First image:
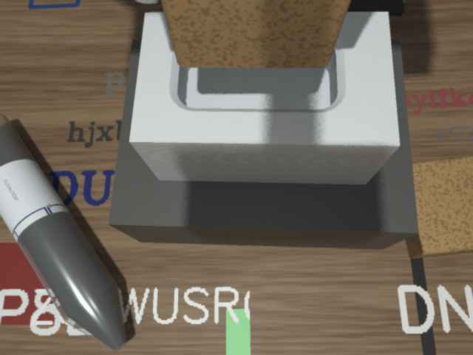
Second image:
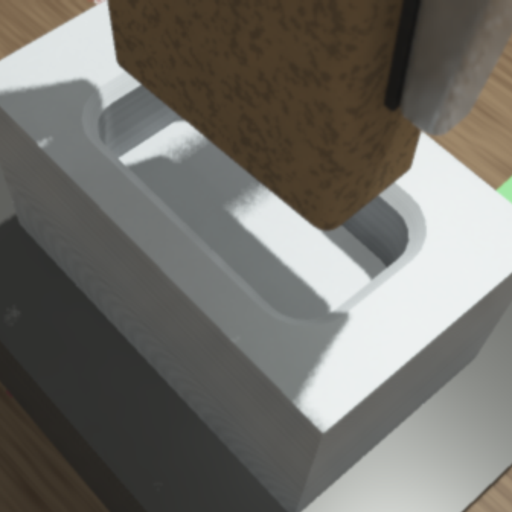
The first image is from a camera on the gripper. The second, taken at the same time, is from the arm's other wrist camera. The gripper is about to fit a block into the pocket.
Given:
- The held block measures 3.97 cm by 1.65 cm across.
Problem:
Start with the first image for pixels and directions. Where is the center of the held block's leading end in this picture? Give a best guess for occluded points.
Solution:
(252, 41)
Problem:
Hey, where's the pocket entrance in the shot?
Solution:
(257, 68)
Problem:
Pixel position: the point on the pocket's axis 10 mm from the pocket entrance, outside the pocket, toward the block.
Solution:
(256, 48)
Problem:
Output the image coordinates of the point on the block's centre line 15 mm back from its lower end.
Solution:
(254, 1)
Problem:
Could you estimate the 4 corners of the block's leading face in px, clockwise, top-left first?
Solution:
(179, 15), (325, 16), (329, 68), (176, 68)
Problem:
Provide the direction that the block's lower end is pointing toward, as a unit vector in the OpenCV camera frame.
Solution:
[0.01, 0.30, 0.95]
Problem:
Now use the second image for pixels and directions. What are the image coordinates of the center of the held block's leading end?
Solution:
(258, 109)
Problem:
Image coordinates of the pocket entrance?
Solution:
(249, 168)
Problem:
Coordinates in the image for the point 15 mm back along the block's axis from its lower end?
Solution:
(262, 11)
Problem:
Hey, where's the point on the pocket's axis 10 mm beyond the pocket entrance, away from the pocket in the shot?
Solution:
(252, 118)
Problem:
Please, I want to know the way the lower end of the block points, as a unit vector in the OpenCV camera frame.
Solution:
[0.01, 0.46, 0.89]
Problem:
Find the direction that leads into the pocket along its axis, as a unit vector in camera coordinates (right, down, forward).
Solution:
[-0.02, 0.44, 0.90]
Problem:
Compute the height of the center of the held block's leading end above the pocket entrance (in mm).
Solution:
12.7 mm
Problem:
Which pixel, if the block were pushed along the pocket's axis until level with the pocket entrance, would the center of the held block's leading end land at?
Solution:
(253, 174)
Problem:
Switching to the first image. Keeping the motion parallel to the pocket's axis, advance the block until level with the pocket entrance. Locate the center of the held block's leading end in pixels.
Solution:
(253, 68)
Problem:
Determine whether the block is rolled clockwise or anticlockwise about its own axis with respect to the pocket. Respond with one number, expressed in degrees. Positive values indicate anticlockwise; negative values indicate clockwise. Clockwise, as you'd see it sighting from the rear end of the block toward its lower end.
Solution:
1
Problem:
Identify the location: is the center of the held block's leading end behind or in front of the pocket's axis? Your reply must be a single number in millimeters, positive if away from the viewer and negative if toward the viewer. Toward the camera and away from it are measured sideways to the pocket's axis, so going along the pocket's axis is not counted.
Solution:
0.3
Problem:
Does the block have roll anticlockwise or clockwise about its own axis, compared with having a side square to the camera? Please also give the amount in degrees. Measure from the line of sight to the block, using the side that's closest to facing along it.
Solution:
anticlockwise, 2 degrees
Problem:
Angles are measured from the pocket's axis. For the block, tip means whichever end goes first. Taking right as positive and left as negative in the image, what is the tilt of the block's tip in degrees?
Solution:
-2°
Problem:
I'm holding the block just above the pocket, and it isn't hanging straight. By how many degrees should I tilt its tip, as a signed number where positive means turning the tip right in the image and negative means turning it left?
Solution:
2°
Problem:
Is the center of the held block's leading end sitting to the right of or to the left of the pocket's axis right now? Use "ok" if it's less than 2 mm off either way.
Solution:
ok
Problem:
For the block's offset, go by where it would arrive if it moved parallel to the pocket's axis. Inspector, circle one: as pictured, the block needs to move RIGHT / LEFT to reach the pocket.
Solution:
Right
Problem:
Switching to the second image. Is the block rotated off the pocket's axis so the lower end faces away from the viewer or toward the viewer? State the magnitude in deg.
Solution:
toward, 1 degree
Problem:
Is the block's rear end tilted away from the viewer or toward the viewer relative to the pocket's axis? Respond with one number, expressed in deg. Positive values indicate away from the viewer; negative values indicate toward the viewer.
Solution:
1
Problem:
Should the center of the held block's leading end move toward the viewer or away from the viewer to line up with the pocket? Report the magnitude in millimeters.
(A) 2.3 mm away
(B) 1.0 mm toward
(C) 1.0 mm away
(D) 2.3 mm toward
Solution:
C
